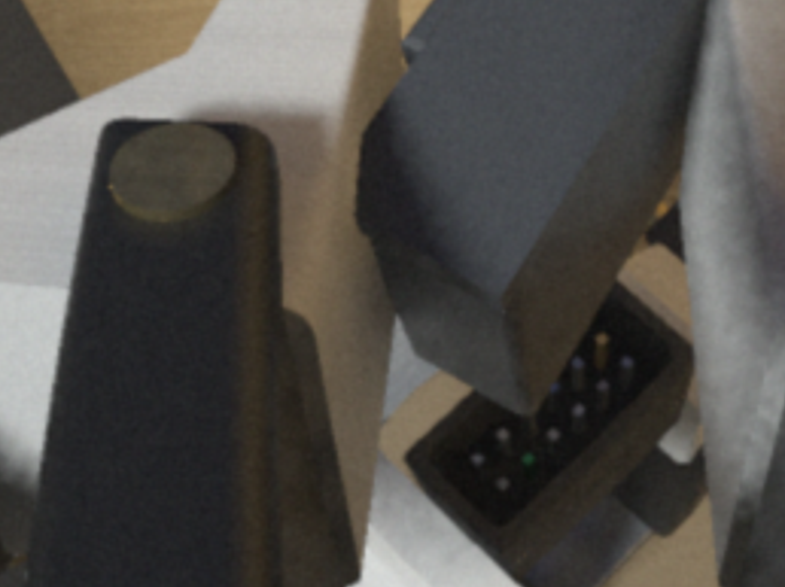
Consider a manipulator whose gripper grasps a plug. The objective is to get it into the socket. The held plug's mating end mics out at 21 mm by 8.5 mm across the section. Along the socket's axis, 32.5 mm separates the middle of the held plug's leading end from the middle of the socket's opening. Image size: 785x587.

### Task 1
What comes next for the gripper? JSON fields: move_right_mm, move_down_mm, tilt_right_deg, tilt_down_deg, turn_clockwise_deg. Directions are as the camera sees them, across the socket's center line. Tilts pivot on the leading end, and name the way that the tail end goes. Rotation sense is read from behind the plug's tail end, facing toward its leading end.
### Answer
{"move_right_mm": -1.0, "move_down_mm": 2.2, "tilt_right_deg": 0, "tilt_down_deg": 0, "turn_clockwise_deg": 14}

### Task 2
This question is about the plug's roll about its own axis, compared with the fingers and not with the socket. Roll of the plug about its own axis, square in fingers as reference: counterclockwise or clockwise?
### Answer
Clockwise

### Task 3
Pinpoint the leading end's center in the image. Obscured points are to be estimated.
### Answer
(557, 243)

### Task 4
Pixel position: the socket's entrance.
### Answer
(552, 406)

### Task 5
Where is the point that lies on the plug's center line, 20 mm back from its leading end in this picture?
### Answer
(548, 87)

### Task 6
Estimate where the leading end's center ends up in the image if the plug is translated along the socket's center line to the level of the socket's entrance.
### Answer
(564, 381)

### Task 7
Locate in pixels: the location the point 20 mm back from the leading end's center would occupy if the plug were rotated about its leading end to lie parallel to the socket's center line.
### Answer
(550, 89)
